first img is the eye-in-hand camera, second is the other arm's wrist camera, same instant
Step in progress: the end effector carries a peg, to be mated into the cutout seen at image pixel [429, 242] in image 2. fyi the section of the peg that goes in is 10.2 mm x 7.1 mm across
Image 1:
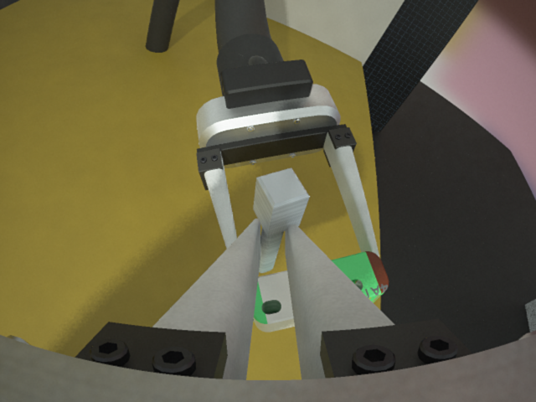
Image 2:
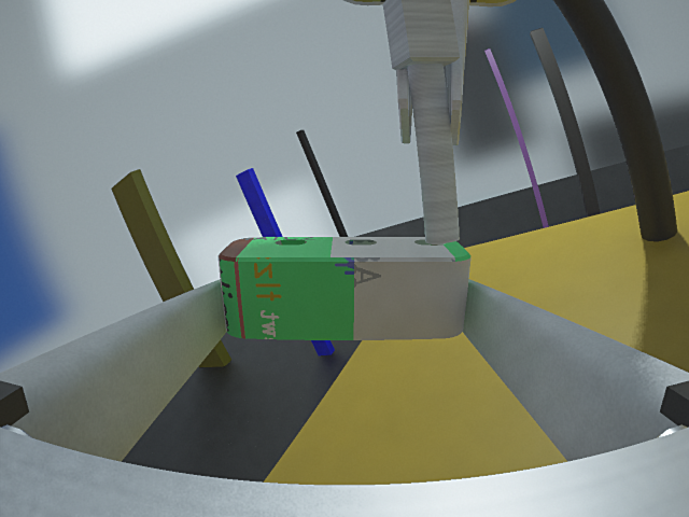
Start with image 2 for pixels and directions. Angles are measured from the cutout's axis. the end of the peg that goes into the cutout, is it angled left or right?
right
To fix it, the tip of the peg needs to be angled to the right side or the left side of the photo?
It needs to be angled to the left side.
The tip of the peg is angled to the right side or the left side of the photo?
It is angled to the right side.
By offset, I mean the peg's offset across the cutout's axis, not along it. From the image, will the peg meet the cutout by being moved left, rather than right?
Yes
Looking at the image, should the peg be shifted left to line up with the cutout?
Yes
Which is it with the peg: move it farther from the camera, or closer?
Move it farther from the camera, 21.8 mm.
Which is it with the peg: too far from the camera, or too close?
Too close to the camera, 21.8 mm.
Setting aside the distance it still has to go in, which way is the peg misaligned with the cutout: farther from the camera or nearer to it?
Nearer
